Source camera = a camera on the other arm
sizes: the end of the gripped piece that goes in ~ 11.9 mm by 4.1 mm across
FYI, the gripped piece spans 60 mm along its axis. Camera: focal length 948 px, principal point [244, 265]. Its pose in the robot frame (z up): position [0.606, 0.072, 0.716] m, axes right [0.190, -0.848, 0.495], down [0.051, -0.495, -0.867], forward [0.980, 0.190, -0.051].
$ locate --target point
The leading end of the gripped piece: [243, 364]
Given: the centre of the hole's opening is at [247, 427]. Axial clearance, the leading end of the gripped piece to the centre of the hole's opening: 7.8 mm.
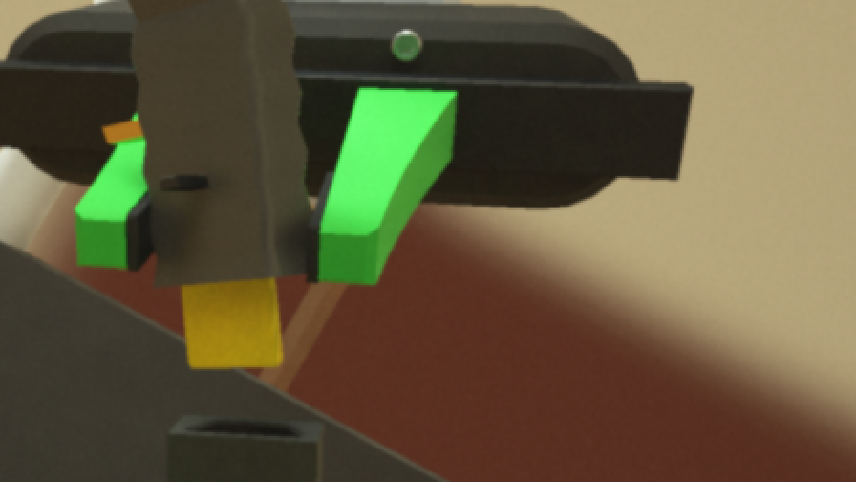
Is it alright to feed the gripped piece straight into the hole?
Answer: No. Swing the gripped piece's back end 6.6 deg to the right and 4.9 deg nearer to the camera, pivoting on its tip. Turn it 28.0 deg anticlockwise, as seen from its back end. Move the gripped piece 0.6 mm to the right and 4.1 mm further from the camera. Then slide it straight in.
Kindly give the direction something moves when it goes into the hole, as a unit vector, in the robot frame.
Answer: [0.14, -0.46, -0.88]
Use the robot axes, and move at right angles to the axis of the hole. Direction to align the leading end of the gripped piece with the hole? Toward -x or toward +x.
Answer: +x
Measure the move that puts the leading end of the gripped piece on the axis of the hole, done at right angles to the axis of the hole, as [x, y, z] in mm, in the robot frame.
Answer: [4.1, 0.4, 0.4]
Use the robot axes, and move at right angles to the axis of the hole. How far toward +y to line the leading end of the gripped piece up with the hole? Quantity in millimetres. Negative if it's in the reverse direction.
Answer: 0.4
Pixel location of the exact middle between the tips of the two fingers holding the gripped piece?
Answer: [221, 250]
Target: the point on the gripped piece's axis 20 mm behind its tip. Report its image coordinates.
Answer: [224, 174]
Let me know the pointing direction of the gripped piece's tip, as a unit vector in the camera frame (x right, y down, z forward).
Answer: [0.10, 1.00, 0.00]
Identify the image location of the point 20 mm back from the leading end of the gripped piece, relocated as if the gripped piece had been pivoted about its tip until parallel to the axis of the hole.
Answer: [246, 172]
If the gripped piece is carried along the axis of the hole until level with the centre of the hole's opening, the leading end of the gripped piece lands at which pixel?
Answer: [241, 437]
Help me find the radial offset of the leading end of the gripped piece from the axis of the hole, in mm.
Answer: 4.2 mm
